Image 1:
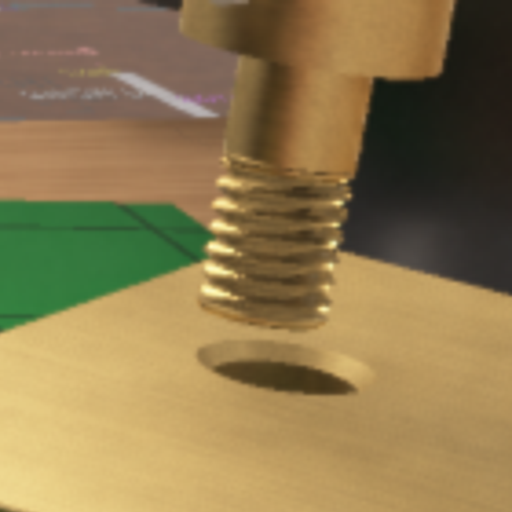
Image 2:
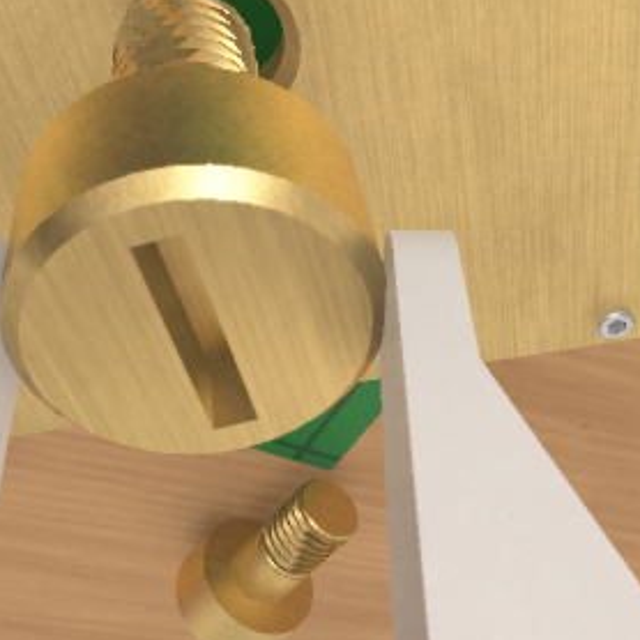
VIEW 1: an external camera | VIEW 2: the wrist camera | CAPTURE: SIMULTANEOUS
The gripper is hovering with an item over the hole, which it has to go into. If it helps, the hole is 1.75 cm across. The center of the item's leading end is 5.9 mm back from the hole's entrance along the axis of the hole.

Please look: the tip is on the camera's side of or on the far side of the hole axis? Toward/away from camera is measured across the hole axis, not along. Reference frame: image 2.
camera's side
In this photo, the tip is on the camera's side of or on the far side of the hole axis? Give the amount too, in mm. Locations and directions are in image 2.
camera's side, 2.5 mm
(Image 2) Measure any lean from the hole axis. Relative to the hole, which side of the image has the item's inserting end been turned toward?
Left
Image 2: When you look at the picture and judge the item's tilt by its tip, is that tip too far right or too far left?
The tip is too far left.
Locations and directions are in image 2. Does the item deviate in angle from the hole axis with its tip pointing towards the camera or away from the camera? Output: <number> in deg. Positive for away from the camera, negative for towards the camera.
2
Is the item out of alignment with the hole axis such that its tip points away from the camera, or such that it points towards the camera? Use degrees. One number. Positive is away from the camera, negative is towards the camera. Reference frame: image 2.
2
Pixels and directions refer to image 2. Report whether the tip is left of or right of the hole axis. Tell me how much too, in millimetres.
left, 3.1 mm
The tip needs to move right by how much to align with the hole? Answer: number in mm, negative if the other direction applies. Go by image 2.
3.1
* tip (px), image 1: [260, 314]
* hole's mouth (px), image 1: [286, 366]
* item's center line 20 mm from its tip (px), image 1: [291, 145]
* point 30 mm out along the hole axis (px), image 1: [326, 115]
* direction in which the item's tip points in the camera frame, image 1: [-0.14, 0.93, 0.33]
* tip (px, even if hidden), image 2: [184, 53]
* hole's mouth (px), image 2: [211, 50]
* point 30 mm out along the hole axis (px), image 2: [202, 205]
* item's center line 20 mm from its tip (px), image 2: [189, 151]
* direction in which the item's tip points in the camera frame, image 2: [-0.12, -0.68, 0.73]
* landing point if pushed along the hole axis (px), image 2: [186, 27]
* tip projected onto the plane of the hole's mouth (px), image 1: [252, 363]
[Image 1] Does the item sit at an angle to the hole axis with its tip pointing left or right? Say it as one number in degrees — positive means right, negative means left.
-2
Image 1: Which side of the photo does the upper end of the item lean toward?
The right.
